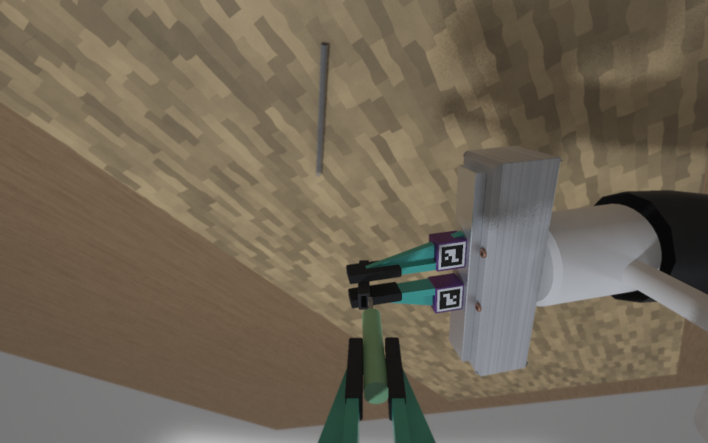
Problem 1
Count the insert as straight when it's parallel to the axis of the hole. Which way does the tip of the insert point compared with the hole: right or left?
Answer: Left
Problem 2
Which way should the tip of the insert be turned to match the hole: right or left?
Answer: Right
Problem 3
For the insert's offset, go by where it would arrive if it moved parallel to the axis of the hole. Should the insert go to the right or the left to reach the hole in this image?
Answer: The left
